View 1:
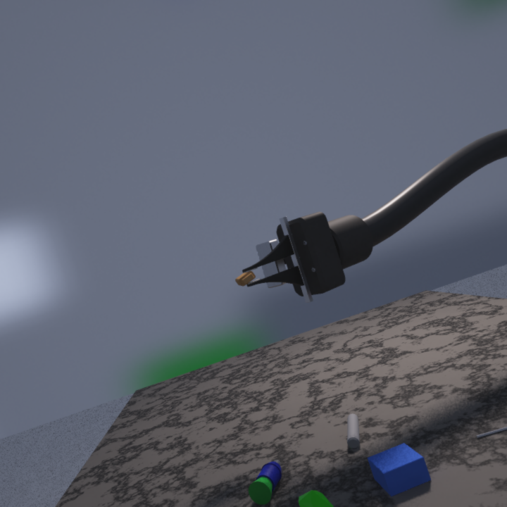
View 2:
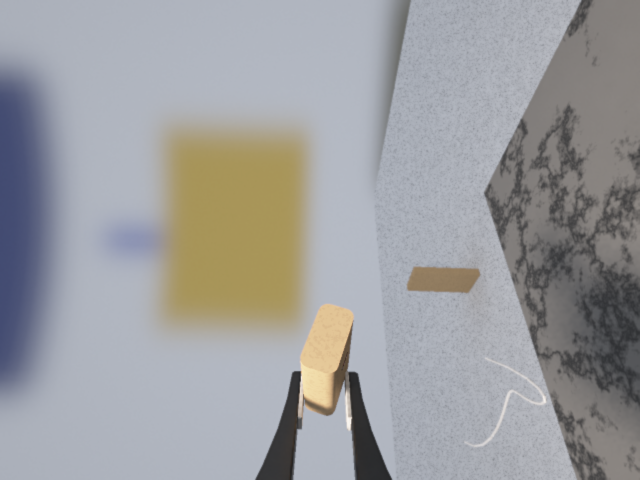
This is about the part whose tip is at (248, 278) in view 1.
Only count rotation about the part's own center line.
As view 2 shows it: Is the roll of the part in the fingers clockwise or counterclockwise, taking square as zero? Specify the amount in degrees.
clockwise, 17.9 degrees
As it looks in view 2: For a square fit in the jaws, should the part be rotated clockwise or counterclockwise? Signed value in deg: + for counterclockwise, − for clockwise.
17.9
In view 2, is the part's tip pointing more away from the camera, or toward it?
away
